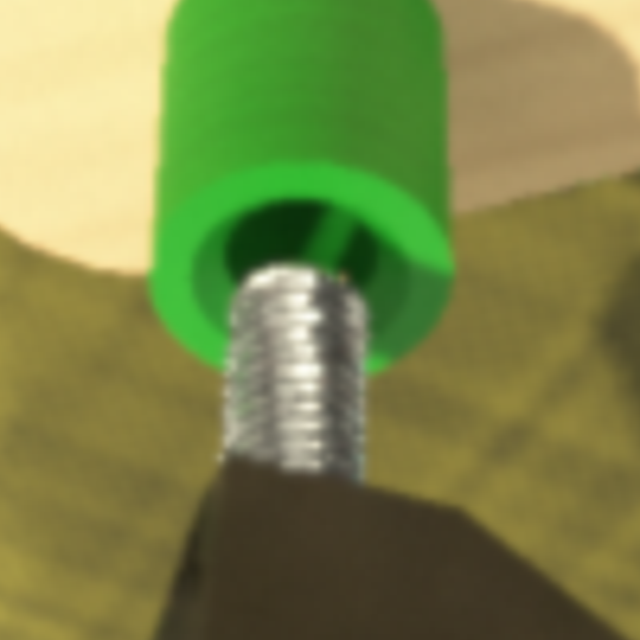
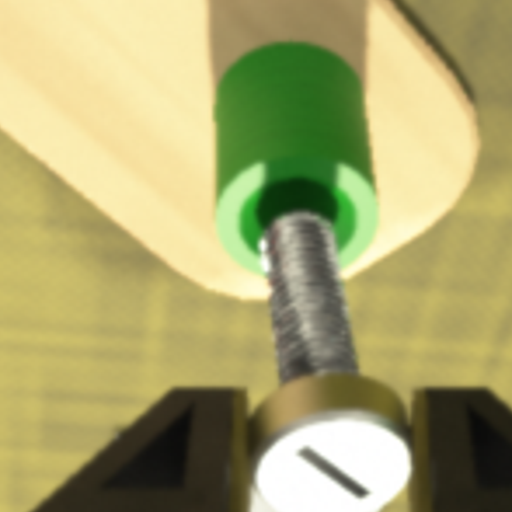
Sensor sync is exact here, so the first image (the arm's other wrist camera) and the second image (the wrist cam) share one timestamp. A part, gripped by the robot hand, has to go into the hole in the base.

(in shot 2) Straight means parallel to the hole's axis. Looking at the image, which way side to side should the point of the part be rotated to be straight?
Right

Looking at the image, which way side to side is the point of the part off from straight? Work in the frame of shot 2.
Left
